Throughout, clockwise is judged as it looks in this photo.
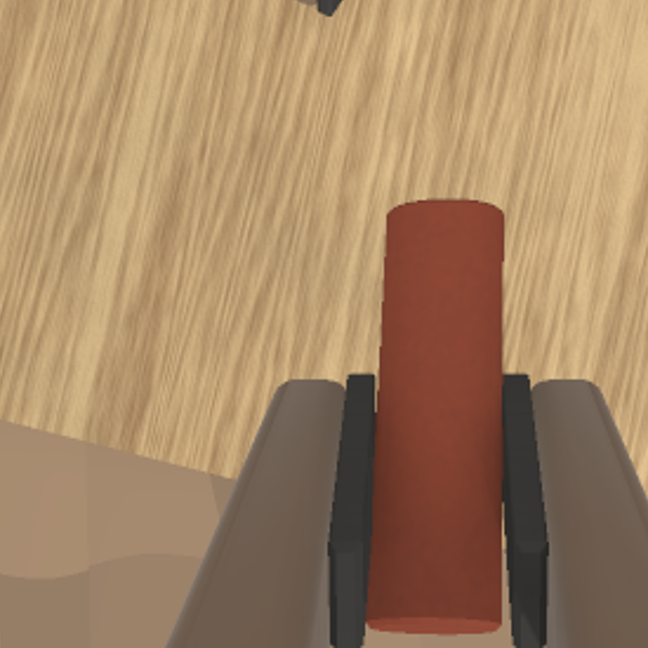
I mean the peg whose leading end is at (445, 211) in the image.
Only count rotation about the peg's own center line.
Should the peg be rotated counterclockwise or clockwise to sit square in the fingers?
Clockwise
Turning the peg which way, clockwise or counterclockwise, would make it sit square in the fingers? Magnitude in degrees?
Clockwise, 9°
